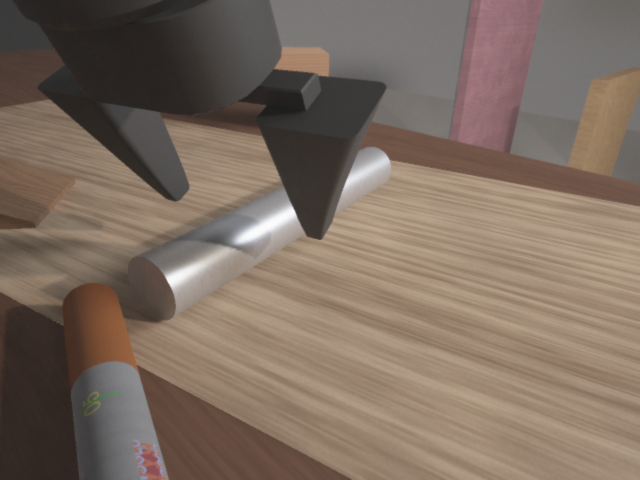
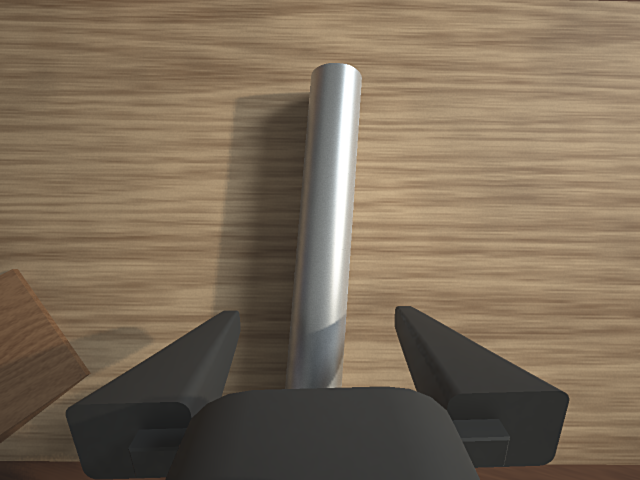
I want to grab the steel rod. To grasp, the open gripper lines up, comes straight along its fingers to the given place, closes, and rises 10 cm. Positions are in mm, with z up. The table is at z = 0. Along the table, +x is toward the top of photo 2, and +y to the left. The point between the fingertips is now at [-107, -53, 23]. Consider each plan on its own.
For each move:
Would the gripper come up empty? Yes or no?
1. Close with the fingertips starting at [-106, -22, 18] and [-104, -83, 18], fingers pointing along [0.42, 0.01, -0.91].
Yes
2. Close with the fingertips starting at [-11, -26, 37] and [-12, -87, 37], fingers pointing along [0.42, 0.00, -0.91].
Yes
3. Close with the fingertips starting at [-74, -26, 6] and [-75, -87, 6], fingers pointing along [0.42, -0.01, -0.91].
No
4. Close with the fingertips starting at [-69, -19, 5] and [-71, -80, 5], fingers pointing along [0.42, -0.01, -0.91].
No
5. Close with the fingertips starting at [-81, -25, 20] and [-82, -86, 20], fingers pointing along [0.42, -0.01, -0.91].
Yes
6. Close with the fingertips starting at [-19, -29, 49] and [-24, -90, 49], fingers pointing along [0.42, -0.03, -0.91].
Yes
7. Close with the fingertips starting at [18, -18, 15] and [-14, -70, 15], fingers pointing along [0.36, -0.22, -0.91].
Yes
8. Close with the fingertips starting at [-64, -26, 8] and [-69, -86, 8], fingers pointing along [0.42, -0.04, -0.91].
No
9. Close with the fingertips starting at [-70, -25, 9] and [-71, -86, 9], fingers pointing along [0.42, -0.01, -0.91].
No
